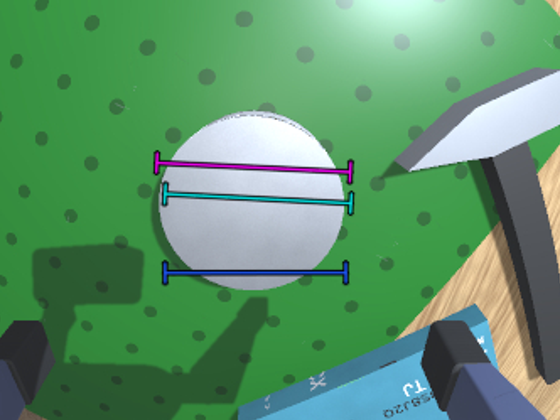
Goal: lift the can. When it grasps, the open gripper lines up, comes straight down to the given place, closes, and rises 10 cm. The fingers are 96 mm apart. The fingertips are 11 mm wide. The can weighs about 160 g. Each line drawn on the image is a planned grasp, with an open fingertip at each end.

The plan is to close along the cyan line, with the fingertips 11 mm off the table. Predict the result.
It's held firmly, and lifts cleanly.
